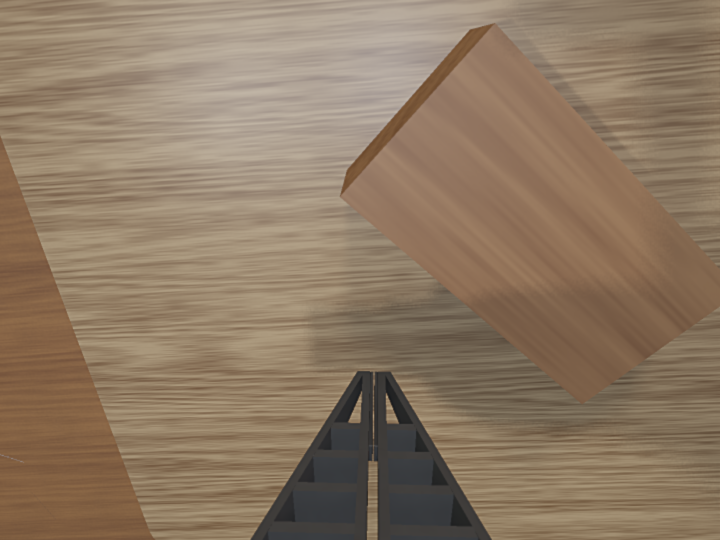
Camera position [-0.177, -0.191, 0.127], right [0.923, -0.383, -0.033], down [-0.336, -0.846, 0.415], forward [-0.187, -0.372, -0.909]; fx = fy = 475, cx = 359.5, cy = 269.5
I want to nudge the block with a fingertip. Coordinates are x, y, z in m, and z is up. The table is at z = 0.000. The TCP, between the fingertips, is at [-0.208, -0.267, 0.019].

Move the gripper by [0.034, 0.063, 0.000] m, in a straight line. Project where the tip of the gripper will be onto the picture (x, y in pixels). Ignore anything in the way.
[410, 109]

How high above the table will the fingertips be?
0.019 m

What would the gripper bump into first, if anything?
The block

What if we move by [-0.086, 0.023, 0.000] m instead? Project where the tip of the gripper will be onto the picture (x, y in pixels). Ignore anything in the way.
[76, 404]

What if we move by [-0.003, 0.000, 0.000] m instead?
[364, 381]

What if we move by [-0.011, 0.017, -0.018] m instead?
[319, 308]

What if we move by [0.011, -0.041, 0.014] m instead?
[464, 508]
